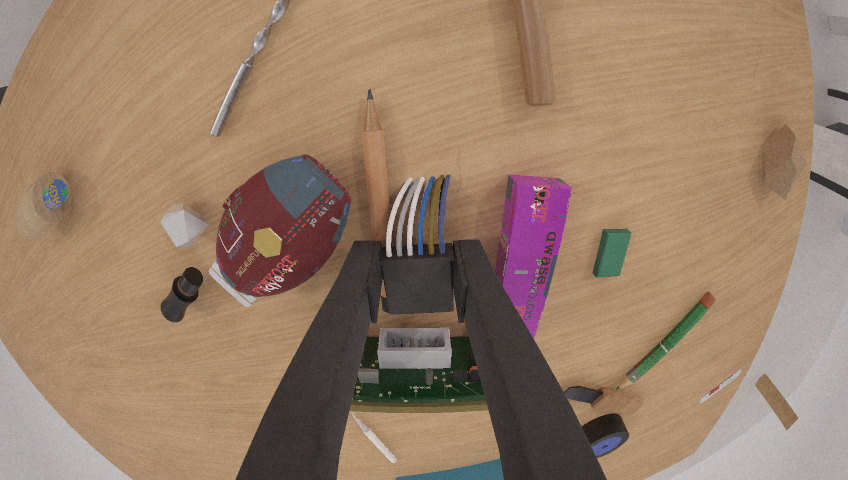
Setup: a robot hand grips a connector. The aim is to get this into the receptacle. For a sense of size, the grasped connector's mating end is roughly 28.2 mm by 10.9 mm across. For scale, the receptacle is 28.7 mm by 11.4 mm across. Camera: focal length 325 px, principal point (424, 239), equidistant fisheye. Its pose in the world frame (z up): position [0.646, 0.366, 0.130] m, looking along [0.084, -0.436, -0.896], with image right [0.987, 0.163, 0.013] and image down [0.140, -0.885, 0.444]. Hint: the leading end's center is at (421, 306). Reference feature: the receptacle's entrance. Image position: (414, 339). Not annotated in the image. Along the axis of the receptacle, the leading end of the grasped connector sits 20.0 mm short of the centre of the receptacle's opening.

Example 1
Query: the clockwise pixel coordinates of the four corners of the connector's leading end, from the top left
(391, 300), (452, 296), (454, 311), (389, 315)
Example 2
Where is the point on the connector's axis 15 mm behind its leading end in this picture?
(418, 278)
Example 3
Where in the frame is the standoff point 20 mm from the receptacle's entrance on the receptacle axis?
(413, 306)
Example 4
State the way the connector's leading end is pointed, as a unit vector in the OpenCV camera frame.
[0.08, 0.89, 0.44]
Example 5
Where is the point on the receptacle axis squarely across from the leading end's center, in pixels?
(413, 306)
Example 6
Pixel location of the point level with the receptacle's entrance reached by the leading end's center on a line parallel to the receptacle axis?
(422, 338)
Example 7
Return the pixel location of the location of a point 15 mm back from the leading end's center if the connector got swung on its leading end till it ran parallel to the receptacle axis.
(421, 277)
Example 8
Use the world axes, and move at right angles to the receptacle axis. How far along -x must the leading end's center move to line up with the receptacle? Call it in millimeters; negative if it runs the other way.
3.5
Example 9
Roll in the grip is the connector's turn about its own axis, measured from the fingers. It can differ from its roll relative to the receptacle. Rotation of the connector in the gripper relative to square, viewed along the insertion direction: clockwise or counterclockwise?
Clockwise
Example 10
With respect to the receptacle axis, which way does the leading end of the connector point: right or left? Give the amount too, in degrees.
4.5° right
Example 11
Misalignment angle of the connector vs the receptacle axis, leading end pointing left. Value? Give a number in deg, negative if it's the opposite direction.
-4.5
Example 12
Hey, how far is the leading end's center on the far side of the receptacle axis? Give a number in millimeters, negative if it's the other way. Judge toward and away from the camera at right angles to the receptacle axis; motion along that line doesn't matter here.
0.4
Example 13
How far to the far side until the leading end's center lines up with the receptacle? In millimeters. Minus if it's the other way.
-0.4
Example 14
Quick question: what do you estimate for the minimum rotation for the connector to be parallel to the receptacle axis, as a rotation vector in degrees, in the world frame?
[0, 0, -5]
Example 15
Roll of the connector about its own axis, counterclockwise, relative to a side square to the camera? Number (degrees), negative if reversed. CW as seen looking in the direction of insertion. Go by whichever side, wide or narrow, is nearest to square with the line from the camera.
-5.2
